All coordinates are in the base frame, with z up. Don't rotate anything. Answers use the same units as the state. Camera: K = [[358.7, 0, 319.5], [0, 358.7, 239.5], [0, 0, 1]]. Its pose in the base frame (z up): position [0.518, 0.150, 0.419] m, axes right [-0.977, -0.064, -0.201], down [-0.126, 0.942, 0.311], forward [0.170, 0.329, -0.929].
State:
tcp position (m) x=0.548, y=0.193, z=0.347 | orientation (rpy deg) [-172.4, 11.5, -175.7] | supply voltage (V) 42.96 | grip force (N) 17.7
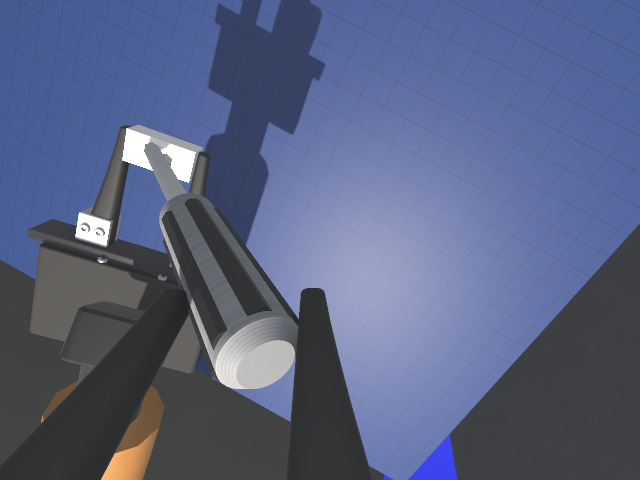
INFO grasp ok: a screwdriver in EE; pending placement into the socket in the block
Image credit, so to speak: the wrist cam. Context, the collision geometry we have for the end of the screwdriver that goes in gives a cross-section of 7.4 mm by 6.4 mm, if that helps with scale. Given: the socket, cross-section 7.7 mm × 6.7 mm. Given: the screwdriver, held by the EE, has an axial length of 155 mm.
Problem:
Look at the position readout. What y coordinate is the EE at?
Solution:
0.193 m

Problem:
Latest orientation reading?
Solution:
[-172.4, 11.5, -175.7]
